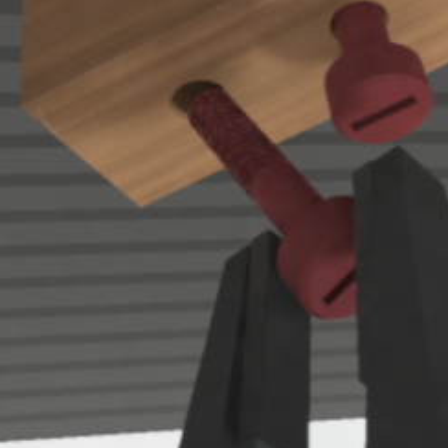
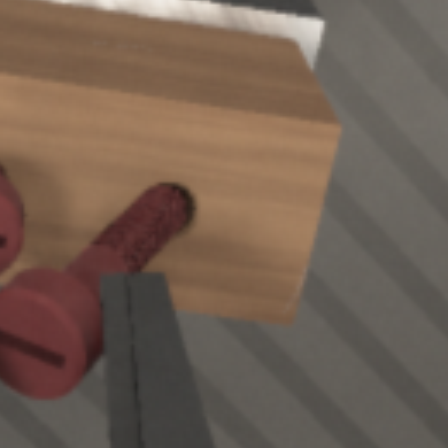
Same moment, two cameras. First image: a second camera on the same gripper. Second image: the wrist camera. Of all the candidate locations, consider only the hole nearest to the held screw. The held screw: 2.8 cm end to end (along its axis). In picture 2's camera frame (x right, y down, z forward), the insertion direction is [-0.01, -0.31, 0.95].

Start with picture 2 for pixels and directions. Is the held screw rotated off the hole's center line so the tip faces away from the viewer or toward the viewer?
Away
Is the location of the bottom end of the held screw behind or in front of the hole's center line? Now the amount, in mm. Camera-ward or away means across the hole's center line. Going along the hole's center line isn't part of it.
0.9 mm in front
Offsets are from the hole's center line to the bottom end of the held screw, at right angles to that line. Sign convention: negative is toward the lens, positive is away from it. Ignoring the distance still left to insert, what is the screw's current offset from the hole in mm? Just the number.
-0.9
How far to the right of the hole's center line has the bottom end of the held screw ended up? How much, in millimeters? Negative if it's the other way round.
-0.4
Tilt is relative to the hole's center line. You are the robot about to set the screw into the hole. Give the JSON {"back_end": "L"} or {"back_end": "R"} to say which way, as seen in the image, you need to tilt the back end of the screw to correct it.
{"back_end": "R"}
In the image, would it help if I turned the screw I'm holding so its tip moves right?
No
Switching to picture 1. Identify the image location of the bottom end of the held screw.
(209, 109)
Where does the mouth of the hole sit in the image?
(198, 100)
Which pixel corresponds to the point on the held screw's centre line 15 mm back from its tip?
(278, 188)
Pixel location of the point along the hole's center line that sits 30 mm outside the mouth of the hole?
(230, 377)
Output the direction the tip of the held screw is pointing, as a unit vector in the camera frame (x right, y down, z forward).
[-0.48, -0.36, 0.80]
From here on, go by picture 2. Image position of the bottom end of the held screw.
(163, 208)
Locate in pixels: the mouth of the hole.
(168, 210)
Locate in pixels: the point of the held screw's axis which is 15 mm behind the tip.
(98, 275)
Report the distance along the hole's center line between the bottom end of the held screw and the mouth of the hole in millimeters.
1.1 mm
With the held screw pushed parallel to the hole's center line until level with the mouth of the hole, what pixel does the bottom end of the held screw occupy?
(162, 203)
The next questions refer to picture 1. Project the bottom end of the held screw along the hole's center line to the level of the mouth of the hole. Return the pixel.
(208, 101)
